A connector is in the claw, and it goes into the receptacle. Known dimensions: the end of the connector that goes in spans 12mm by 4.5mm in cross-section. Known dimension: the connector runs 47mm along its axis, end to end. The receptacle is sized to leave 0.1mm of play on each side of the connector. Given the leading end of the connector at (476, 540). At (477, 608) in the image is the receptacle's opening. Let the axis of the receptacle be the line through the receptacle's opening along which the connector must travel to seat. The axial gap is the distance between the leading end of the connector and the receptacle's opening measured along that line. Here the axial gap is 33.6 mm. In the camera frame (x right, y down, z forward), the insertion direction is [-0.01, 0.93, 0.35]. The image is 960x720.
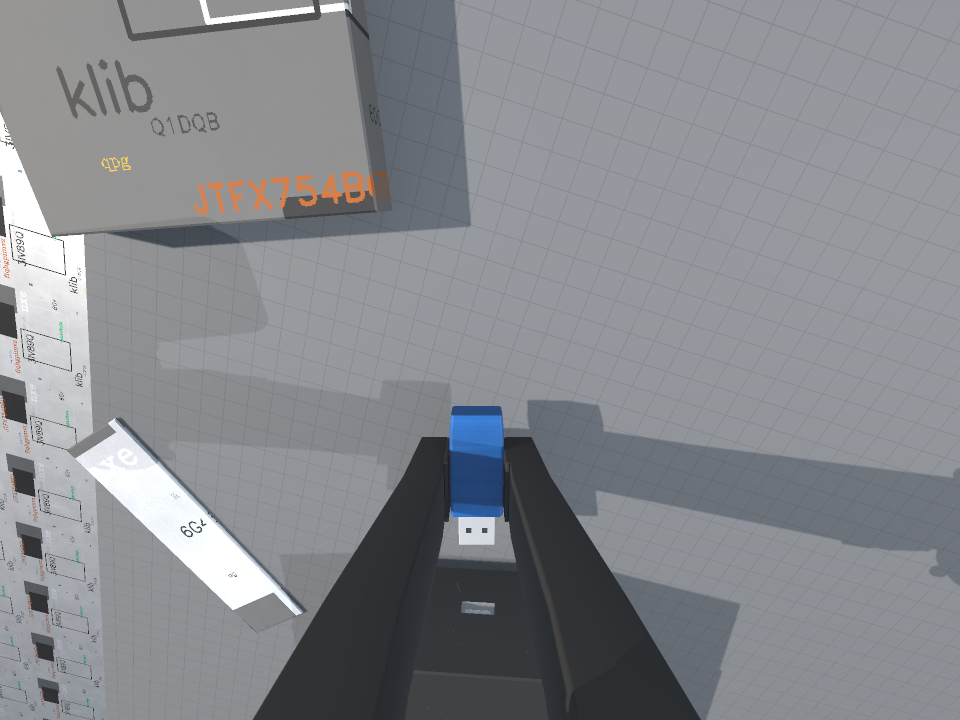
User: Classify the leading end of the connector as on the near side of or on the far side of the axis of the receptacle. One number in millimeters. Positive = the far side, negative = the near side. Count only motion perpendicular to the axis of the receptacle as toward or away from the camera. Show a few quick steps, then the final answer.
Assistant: Tip at (476, 540), receptacle at (477, 608)
Gap along the axis ≈ 33.6 mm
Pushed straight in, it lands at (475, 611)
Its miss has a component of 3.8 px to the near side
Scale that way ≈ 2.5 px/mm
Offset = 3.8 / 2.5 = 1.5 mm
Answer: -1.5
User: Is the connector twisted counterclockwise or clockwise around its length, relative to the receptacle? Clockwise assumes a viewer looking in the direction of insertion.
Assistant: counterclockwise
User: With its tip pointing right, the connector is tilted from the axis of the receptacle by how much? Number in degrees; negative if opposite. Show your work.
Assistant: Tip at (476, 540)
30 mm back along its center line: (476, 460)
If it were straight, that would be at (477, 466)
The difference has a component of 1.0 px left
At about 3.14 px/mm, that's 1.0 / 3.14 = 0.3 mm
Its rear end leans asin(0.3 / 30) = 1° that way, so its tip points right
Answer: 1
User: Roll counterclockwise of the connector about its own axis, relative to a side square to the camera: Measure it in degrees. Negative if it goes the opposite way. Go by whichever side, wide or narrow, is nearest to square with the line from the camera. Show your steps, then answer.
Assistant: Across its tip, its midline runs from (459, 540) to (494, 540)
Square to the camera, that would run from (459, 540) to (494, 540)
So it's rolled about 0°
Answer: 0
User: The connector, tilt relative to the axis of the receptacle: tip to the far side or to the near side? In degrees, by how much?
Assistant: near side, 7 degrees
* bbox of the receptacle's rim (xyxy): [460, 601, 494, 614]
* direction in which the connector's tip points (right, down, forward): [0.00, 0.97, 0.24]
